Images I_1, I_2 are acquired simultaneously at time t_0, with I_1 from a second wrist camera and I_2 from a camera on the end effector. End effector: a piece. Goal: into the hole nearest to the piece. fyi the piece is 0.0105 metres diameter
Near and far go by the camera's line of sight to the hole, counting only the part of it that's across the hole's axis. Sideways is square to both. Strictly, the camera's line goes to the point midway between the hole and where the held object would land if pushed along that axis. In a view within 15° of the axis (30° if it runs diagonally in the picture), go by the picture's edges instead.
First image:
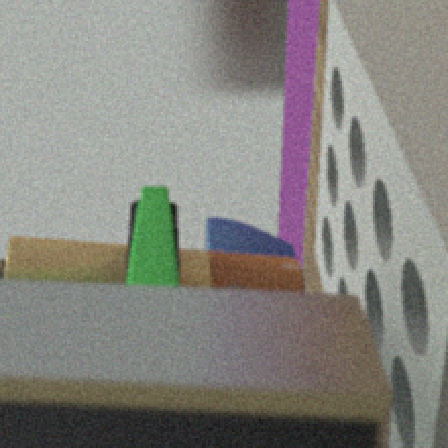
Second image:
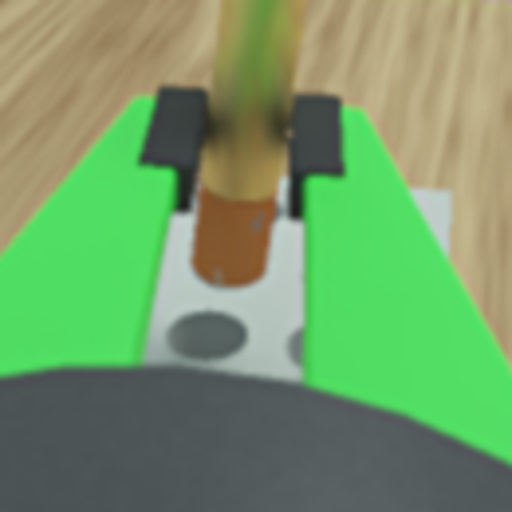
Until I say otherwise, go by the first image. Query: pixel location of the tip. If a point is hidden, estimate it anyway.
(296, 294)
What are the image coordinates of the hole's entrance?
(373, 309)
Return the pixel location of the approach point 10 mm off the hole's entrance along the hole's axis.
(306, 308)
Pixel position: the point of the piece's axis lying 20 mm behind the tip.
(164, 284)
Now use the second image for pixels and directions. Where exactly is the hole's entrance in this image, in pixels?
(207, 334)
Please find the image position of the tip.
(228, 265)
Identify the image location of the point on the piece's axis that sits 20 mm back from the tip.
(245, 138)
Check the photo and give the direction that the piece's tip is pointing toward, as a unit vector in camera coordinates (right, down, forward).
[-0.11, 0.91, 0.39]
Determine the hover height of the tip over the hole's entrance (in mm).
11.7
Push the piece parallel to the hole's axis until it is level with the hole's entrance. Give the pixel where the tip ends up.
(229, 339)
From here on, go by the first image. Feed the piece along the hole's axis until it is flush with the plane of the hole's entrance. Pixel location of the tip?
(376, 295)
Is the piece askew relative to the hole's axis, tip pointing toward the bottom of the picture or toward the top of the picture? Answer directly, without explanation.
down
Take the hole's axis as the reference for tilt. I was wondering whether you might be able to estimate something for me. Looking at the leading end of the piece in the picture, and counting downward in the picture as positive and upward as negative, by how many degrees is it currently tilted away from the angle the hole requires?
+3.4°
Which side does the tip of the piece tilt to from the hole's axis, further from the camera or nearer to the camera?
further
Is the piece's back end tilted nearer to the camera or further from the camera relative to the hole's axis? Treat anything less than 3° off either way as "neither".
nearer
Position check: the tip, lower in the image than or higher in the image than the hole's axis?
higher
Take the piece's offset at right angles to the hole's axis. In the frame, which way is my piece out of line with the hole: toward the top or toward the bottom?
top
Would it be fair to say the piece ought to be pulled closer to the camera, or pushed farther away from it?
pushed
